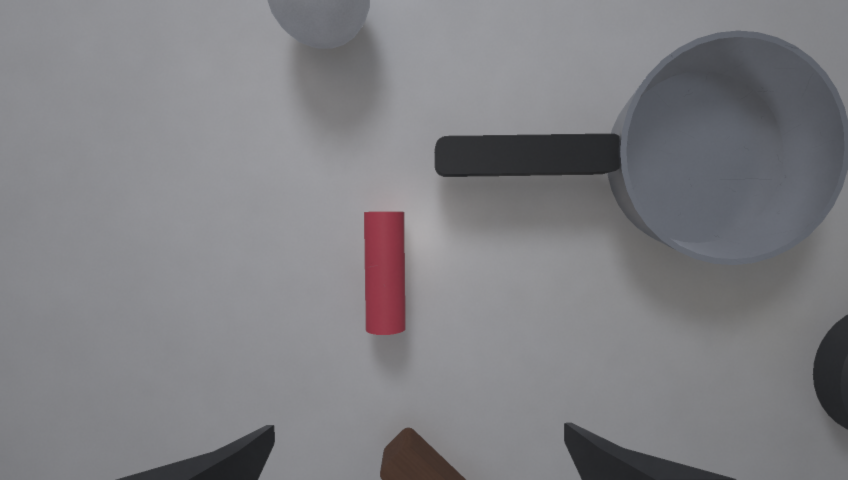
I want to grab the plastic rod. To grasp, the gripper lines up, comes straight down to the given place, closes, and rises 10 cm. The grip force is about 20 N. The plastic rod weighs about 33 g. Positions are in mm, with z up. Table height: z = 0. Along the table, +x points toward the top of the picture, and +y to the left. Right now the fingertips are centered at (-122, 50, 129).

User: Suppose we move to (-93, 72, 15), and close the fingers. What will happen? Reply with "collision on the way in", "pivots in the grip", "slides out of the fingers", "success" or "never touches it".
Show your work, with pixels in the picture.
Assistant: Open fingertips: (308, 287) and (459, 287)
Their height above the table: 15 mm
Way in: clear.
The fingers overlap it by 10 mm from their tips.
Width at the pads: 24 mm
Once gripped, the pads press on it about 15° from head-on.
Weight: about 33 g
Center of mass: (384, 271), 10 mm horizontally from the middle of where it's gripped
The pads can hold that.
Answer: success
